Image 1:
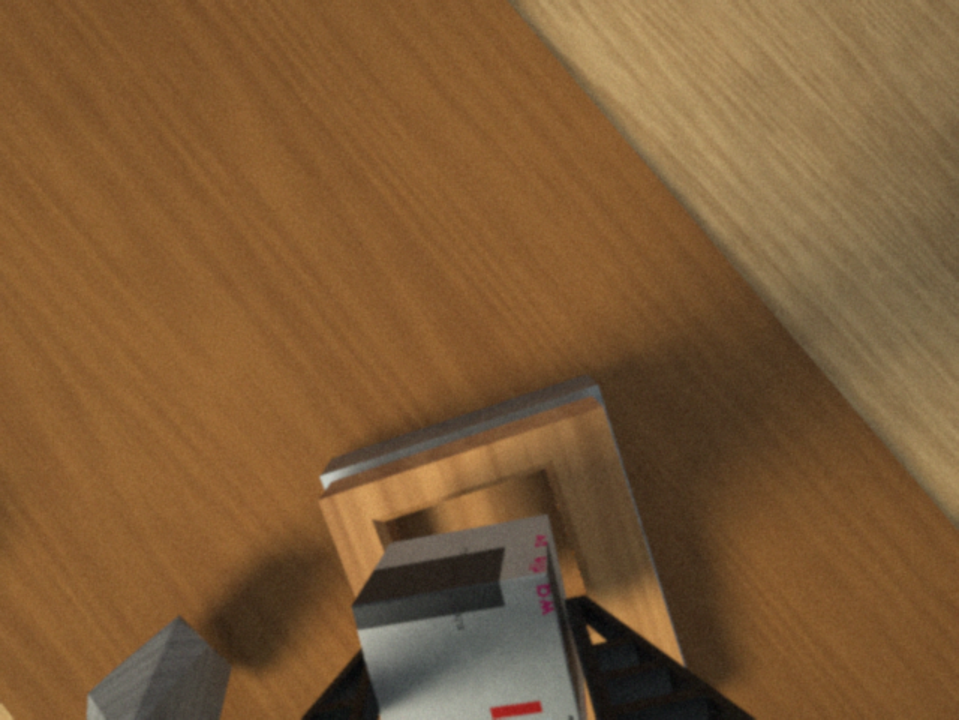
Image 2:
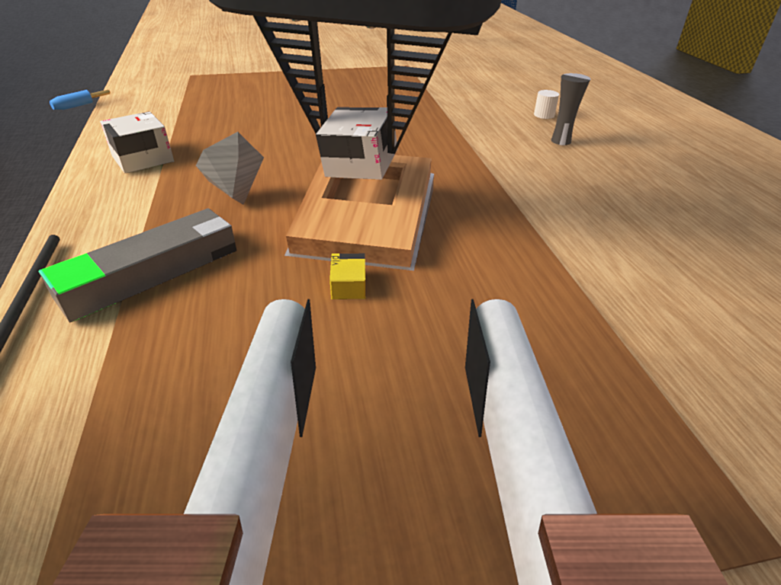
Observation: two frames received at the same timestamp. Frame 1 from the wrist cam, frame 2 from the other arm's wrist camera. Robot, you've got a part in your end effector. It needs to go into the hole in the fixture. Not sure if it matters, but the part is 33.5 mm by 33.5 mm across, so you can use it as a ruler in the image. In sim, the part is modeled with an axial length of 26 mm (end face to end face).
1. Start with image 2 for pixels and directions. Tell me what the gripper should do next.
Tilt the part's rear end 5.4° right and 4.5° to the near side, pivoting on its leading end. Roll it 5.2° counterclockwise, as seen from its rear end. Then slide it straight in.
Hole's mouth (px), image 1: (491, 575)
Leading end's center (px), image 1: (486, 604)
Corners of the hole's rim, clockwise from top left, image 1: (383, 524), (546, 471), (597, 624), (439, 674)
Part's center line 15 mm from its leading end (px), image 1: (477, 646)
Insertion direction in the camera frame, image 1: [-0.01, -0.14, 0.99]
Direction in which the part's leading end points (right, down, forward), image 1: [0.12, -0.12, 0.99]
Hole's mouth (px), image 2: (365, 180)
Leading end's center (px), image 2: (362, 163)
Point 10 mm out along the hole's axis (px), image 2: (364, 165)
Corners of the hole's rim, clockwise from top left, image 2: (341, 159), (402, 164), (392, 202), (325, 196)
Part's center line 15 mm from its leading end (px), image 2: (358, 139)
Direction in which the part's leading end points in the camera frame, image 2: [0.11, 0.73, 0.68]
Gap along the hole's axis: 11 mm
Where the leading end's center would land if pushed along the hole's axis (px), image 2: (363, 179)
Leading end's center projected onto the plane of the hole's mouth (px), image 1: (485, 577)
